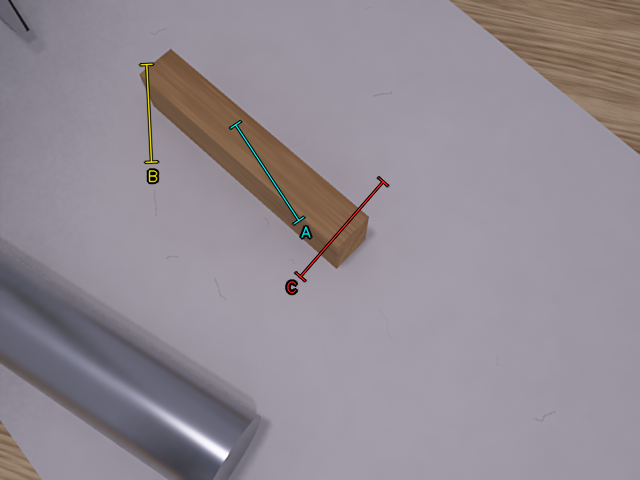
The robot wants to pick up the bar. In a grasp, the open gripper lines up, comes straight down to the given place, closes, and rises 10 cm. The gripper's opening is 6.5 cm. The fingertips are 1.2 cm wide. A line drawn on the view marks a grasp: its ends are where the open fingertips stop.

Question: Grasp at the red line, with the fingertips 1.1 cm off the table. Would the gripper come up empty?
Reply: No.
